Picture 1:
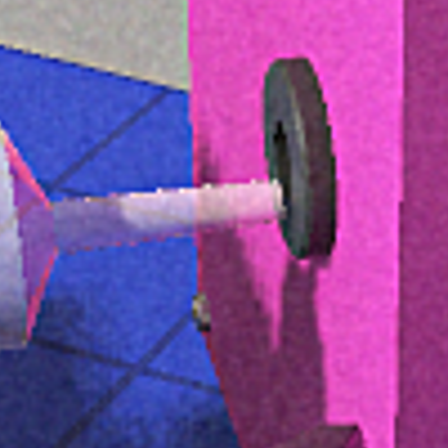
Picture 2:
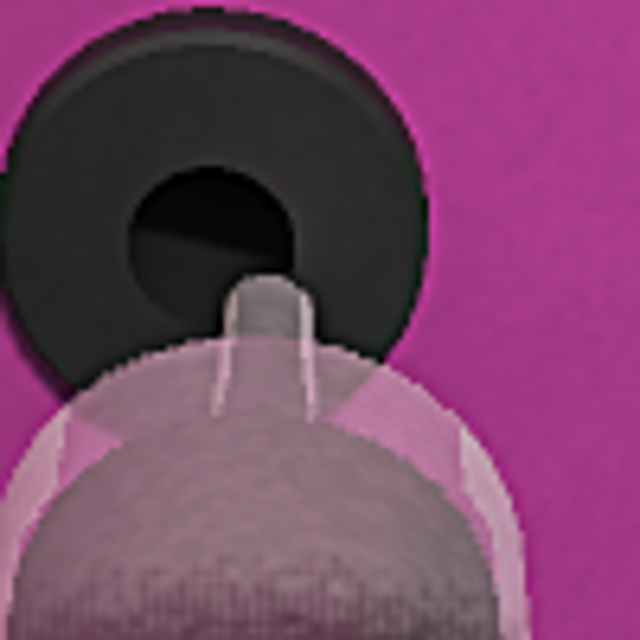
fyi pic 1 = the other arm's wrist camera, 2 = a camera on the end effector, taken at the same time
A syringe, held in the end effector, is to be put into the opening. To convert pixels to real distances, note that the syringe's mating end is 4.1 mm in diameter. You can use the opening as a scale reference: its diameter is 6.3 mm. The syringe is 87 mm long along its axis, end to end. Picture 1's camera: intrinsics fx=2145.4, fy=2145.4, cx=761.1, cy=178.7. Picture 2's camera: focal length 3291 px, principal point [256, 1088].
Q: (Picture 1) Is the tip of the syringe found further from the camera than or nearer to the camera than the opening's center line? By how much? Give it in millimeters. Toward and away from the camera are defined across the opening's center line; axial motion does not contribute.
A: Nearer, 0.4 mm

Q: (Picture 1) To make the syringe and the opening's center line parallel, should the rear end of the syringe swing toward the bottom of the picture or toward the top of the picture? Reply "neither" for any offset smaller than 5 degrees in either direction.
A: neither
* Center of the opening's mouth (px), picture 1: [282, 160]
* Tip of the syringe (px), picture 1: [279, 200]
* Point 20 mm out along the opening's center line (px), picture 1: [20, 190]
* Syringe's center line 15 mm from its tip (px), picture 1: [84, 224]
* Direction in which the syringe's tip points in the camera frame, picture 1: [0.91, -0.12, 0.39]
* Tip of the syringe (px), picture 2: [268, 316]
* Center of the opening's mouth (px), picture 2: [210, 247]
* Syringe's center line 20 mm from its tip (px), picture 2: [257, 578]
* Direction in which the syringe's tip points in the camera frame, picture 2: [0.02, -0.61, 0.79]
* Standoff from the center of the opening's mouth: 0.8 mm
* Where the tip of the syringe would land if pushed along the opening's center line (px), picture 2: [269, 307]
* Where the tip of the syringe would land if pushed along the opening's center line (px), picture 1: [288, 199]

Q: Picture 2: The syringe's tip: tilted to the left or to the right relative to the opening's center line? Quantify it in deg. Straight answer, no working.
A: 0.0 degrees
